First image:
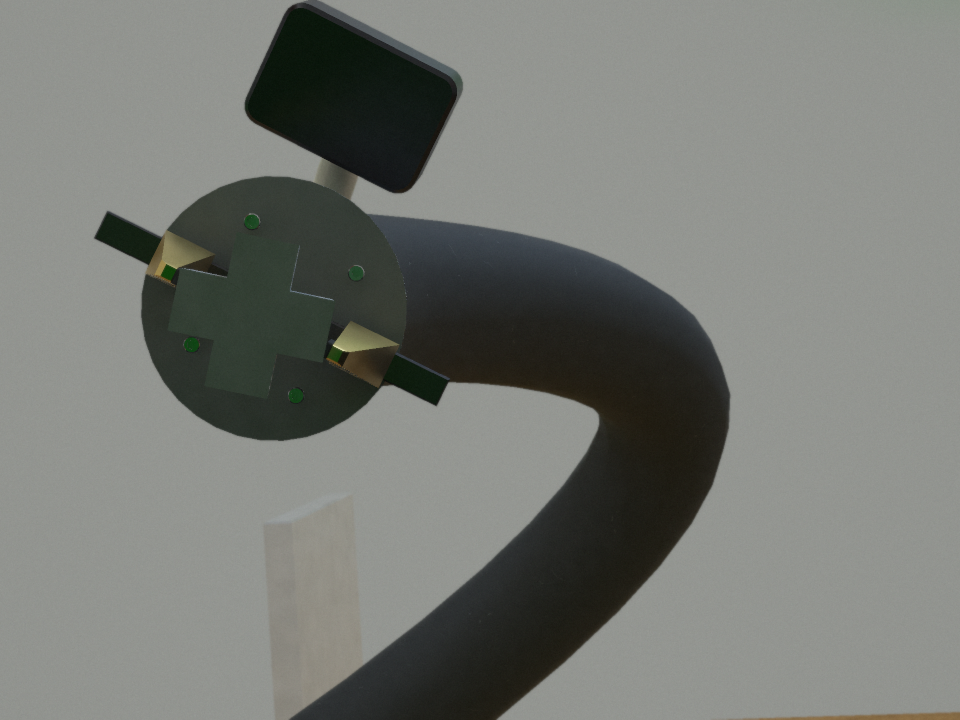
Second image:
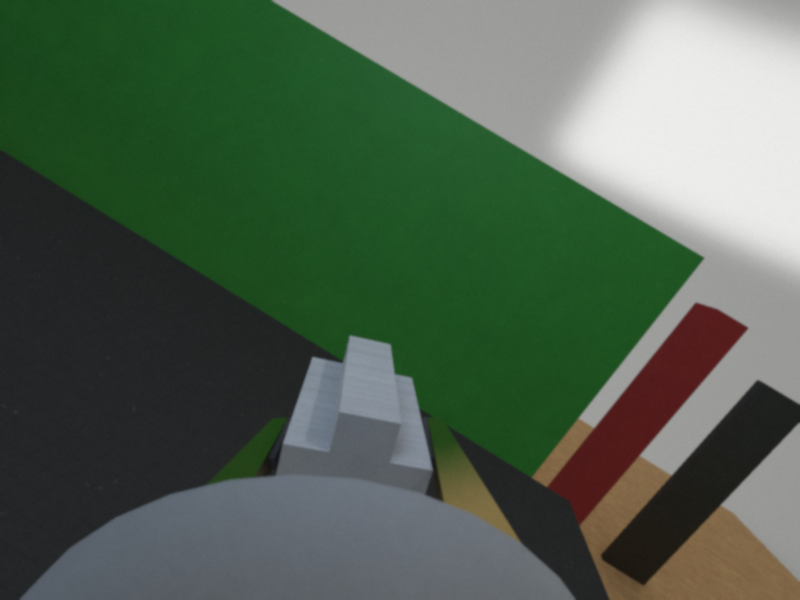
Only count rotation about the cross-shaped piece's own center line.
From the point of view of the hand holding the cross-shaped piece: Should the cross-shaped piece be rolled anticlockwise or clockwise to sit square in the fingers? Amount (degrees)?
Anticlockwise, 14.3°
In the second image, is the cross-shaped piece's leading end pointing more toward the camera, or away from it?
Away
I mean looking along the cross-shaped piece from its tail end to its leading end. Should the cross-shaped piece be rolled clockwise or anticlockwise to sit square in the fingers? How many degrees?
Anticlockwise, 14.3°
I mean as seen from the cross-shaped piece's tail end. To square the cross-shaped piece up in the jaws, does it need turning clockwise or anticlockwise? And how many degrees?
Anticlockwise, 14.3°
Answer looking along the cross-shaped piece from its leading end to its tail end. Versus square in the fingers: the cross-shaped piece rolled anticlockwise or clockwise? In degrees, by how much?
Anticlockwise, 14.3°
